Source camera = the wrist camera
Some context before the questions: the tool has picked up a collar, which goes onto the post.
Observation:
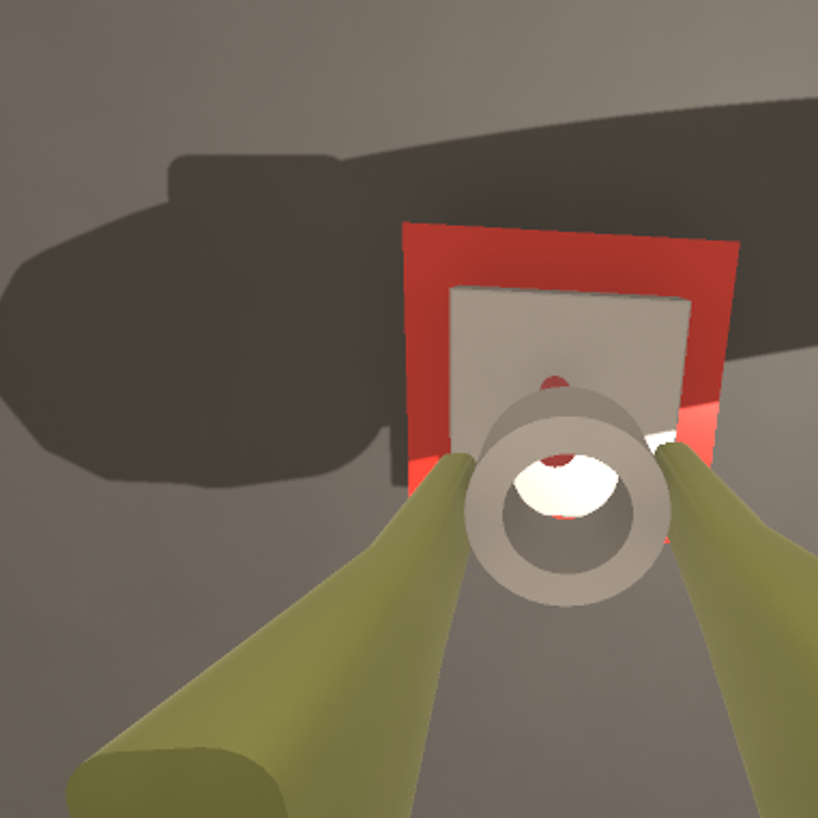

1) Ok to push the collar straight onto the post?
Yes. It's lined up and straight, so guide it straight on.
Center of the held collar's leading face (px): x=565, y=469
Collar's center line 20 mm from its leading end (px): x=567, y=513
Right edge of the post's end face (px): x=567, y=449
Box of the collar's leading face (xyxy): [481, 386, 649, 545]
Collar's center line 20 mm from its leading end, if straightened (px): x=567, y=513
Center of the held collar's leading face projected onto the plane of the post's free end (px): x=564, y=455
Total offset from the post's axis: 2.2 mm
